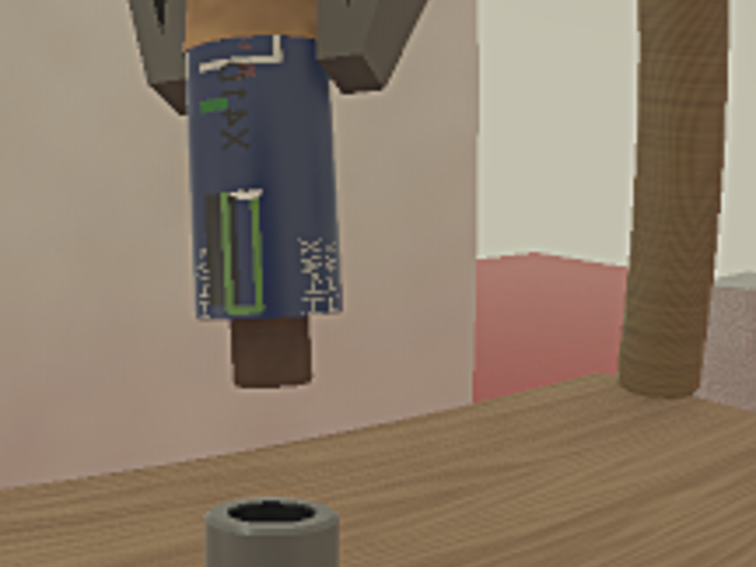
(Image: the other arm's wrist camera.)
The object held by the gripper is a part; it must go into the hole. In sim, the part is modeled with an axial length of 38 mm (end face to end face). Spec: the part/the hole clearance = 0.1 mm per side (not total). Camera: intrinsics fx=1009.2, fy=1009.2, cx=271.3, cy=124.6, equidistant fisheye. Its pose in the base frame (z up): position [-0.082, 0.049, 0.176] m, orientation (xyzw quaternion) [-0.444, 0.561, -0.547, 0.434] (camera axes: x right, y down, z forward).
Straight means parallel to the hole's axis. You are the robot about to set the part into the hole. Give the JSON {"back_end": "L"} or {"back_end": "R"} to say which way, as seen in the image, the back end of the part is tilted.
{"back_end": "L"}
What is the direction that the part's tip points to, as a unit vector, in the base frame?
[-0.18, -0.01, -0.98]
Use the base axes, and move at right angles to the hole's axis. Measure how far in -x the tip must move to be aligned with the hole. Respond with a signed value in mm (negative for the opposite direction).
1.1
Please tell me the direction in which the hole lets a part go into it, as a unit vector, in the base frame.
[-0.14, 0.03, -0.99]
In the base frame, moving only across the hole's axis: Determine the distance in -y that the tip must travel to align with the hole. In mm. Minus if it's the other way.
-0.3
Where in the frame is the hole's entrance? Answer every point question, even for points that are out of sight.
(271, 512)
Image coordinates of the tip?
(272, 384)
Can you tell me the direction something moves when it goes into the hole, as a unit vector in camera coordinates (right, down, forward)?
[0.00, 0.99, -0.12]
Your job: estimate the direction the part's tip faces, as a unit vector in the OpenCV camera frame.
[0.05, 0.99, -0.15]
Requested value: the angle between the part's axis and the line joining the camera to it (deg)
84
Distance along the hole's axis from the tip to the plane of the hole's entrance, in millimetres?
9.1 mm
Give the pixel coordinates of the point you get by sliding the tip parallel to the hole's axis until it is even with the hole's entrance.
(272, 507)
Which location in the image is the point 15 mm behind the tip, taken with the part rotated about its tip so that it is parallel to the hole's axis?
(272, 171)
